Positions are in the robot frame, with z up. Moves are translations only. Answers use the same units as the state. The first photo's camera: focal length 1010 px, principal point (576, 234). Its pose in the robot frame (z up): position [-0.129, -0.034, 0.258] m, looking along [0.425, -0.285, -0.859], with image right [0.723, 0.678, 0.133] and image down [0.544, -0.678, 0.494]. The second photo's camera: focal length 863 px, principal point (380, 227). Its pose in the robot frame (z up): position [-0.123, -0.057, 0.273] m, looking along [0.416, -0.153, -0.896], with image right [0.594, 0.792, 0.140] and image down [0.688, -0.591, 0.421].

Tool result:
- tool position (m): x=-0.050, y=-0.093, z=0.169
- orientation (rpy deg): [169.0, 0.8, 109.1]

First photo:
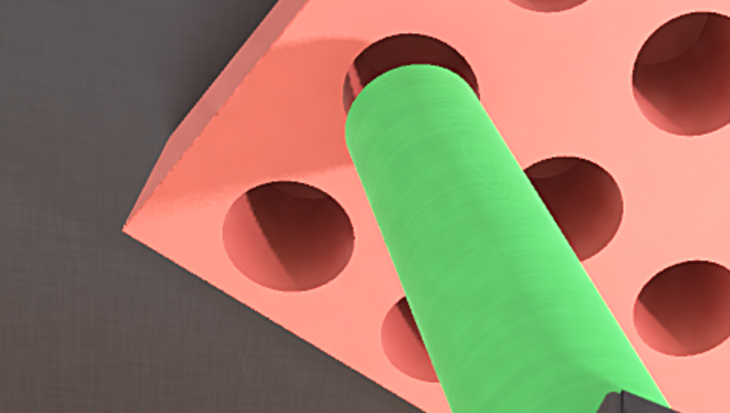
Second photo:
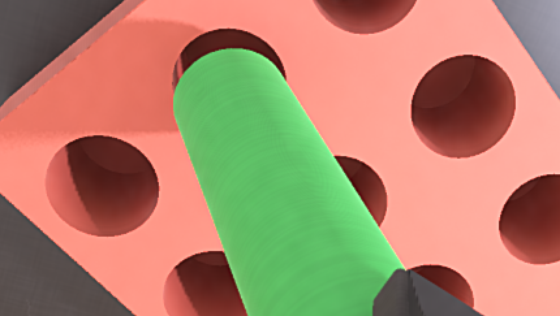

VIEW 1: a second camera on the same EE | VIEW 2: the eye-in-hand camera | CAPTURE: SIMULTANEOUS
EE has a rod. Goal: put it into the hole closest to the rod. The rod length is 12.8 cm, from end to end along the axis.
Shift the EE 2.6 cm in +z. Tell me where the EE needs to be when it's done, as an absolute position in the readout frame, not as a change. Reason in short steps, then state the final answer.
Now at x=-0.050, y=-0.093, z=0.169
Move by x=0.000, y=0.000, z=0.026
x: -0.050 + 0.000 = -0.050
y: -0.093 + 0.000 = -0.093
z: 0.169 + 0.026 = 0.195
So: x=-0.050, y=-0.093, z=0.195
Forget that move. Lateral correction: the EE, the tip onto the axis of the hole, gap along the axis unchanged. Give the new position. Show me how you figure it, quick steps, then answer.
Now at x=-0.050, y=-0.093, z=0.169
Move by x=-0.001, y=0.000, z=0.000
x: -0.050 - 0.001 = -0.051
y: -0.093 + 0.000 = -0.093
z: 0.169 + 0.000 = 0.169
So: x=-0.051, y=-0.093, z=0.169
